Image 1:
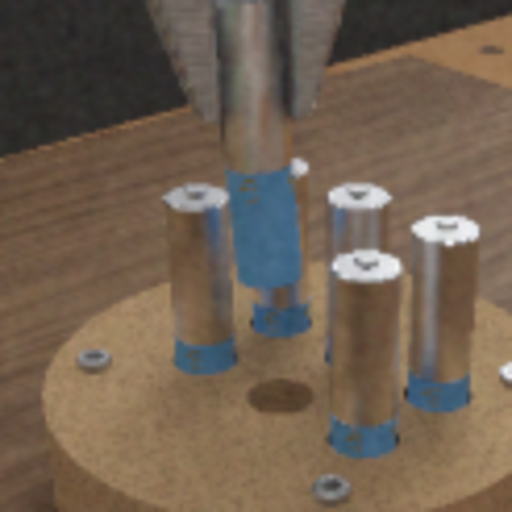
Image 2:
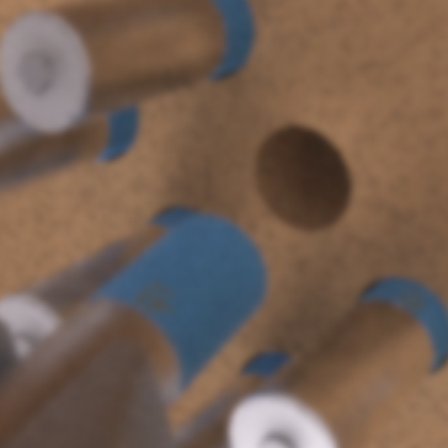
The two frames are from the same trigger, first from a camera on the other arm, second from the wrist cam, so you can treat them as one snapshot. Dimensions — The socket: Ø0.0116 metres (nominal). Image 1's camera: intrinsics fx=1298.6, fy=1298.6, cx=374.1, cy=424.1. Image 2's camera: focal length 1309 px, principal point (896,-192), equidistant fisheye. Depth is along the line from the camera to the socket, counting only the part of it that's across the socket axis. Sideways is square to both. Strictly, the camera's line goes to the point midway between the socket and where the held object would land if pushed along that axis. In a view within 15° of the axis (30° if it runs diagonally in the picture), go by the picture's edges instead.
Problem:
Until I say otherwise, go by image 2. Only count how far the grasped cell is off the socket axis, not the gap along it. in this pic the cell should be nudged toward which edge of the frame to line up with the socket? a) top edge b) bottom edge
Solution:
a
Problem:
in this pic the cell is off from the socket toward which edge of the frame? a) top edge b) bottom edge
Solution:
b
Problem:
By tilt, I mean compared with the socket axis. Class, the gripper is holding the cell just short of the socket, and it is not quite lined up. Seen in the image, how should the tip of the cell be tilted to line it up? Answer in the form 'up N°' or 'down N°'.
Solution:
down 6°
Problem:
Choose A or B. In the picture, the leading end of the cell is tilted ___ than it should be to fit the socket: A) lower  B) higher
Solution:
B
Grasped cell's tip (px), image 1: (270,278)
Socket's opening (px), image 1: (280,396)
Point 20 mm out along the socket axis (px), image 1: (278,289)
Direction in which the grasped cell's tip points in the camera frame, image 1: [0.06, 0.88, 0.47]
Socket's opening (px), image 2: (302,178)
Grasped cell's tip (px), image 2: (217,266)
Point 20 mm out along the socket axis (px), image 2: (211,231)
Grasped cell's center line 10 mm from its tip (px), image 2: (170,311)
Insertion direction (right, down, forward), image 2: [0.00, 0.02, 1.00]
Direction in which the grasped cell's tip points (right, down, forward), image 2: [-0.05, -0.08, 1.00]
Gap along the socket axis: 21 mm
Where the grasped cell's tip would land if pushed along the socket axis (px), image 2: (309,207)
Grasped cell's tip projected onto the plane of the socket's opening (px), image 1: (273,387)
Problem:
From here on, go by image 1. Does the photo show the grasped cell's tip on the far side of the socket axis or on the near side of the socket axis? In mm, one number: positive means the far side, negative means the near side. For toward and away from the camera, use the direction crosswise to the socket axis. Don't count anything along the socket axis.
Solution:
3
